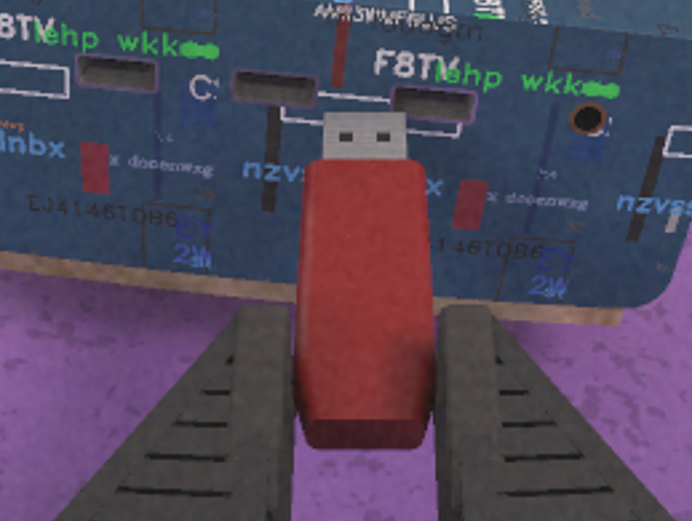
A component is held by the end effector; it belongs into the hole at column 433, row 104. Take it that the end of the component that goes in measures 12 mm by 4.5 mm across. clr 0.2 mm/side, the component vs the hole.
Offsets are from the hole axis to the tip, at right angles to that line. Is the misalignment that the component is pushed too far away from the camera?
No
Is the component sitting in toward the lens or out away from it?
in
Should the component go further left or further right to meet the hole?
right
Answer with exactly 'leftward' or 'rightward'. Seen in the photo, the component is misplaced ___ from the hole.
leftward
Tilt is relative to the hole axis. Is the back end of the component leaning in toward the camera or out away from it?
away
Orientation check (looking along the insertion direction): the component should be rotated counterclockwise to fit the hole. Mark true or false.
False
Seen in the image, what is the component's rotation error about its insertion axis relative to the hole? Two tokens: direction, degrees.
anticlockwise 6
